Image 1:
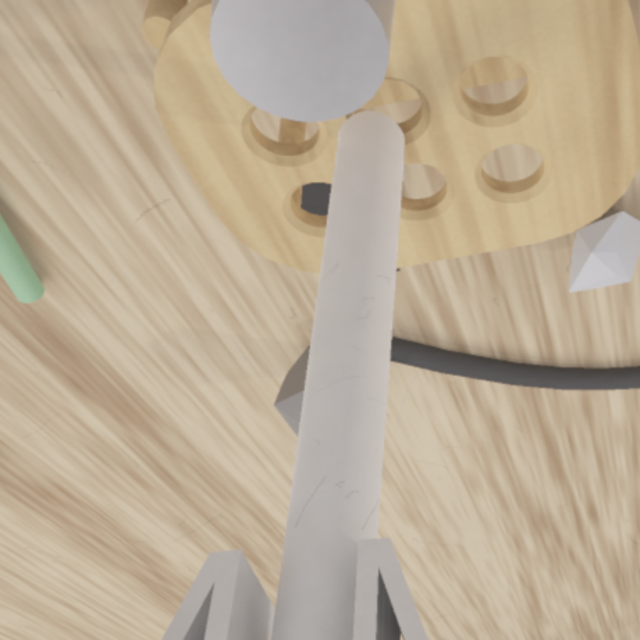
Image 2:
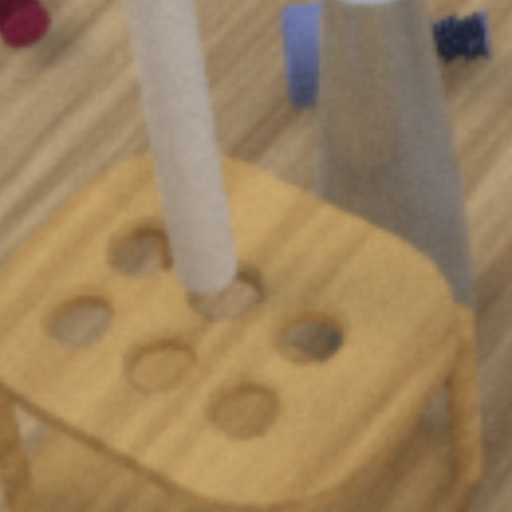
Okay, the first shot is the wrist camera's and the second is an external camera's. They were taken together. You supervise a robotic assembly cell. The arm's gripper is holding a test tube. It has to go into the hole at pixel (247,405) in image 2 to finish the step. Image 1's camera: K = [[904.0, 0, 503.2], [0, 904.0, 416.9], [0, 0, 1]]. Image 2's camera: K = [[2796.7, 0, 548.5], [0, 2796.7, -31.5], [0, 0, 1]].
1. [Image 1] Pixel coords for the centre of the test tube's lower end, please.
(372, 135)
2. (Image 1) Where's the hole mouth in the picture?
(513, 174)
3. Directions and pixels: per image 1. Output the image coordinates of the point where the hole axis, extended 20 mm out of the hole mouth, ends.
(524, 270)
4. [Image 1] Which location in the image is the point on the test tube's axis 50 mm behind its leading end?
(342, 427)
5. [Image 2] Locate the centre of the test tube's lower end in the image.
(207, 273)
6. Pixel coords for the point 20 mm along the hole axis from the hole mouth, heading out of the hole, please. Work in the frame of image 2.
(234, 320)
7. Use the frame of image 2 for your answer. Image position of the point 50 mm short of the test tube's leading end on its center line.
(163, 30)
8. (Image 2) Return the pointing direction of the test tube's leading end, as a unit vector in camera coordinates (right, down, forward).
[0.04, 0.75, 0.66]
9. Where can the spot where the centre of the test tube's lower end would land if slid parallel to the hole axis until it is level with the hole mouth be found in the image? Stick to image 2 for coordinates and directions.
(209, 286)
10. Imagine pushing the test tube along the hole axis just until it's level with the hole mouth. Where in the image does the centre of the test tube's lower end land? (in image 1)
(372, 121)
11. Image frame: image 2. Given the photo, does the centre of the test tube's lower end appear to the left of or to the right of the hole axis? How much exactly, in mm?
left, 3 mm
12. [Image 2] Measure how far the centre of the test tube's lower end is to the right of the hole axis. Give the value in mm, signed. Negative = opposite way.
-3
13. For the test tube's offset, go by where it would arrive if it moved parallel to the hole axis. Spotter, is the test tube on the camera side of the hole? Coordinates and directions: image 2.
No
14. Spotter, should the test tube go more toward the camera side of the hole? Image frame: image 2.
Yes
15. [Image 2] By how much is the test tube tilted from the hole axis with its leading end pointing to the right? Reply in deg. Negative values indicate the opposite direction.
1
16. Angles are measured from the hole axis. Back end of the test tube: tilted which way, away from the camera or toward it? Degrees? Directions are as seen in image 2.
Away from the camera, 4°
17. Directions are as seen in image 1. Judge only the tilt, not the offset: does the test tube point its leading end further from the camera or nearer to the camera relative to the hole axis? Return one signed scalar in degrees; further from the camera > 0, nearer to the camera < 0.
1
